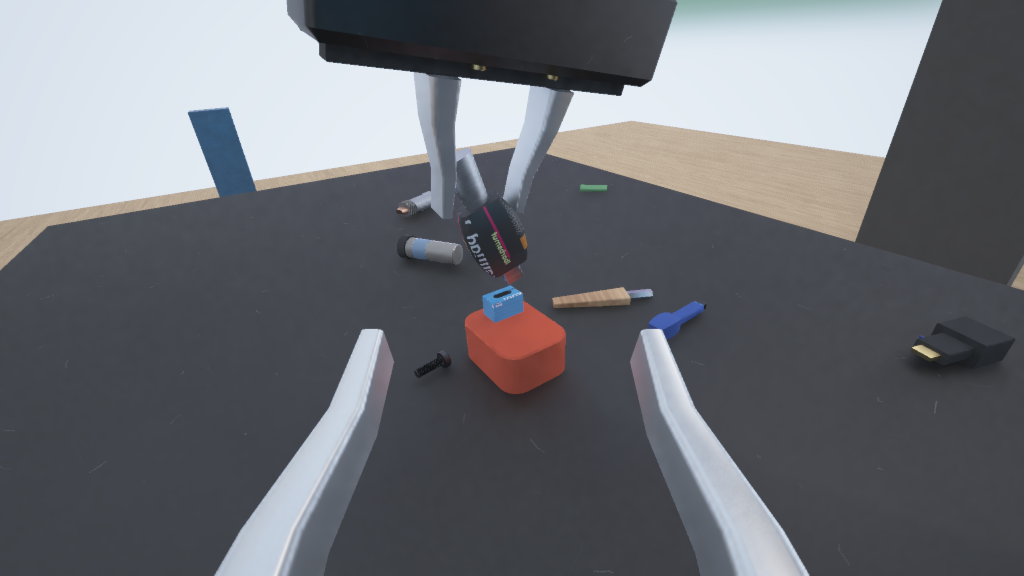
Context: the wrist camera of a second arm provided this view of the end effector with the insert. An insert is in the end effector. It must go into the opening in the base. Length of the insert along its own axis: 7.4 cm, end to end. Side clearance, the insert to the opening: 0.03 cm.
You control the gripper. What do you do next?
Swing the insert's upper end 19° right and 11° to the far side, pivoting on its tip. Roll it 13° counterclockwise, as seen from its upper end. Move the insert 7.2 mm left and 0.6 mm to the near side. Then push it straight in.

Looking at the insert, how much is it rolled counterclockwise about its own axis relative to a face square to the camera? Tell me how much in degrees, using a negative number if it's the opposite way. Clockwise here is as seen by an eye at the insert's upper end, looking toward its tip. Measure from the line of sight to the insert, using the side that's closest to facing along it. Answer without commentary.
8

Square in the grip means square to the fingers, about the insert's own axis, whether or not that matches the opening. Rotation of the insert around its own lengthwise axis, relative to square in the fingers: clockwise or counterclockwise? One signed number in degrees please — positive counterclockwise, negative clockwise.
-13

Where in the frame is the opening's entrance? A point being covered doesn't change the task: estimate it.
[502, 294]

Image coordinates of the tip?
[514, 278]

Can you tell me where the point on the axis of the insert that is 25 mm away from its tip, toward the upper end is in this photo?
[497, 243]

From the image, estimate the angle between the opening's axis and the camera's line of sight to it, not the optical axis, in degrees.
60

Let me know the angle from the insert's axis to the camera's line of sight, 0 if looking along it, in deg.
53

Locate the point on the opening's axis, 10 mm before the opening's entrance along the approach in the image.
[501, 278]

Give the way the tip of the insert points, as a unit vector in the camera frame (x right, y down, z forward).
[0.36, 0.71, 0.61]

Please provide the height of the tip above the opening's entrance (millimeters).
8.7

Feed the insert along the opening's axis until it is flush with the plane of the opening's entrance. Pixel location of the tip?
[515, 292]

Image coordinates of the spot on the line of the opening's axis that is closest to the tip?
[501, 280]
